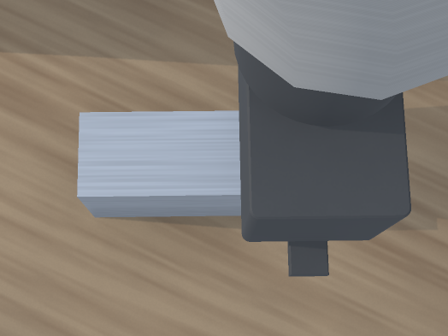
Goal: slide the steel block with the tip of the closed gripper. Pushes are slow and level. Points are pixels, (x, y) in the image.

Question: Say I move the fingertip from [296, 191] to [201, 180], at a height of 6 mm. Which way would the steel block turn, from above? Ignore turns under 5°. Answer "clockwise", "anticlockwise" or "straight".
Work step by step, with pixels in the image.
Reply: In the image, it goes mostly left.
The center of mass is at [168, 167]. Projected to the push's height, it's at [170, 176].
The push's line passes through the center of mass.
Pushing left, through the center of mass, slides it with almost no turn.
Answer: straight
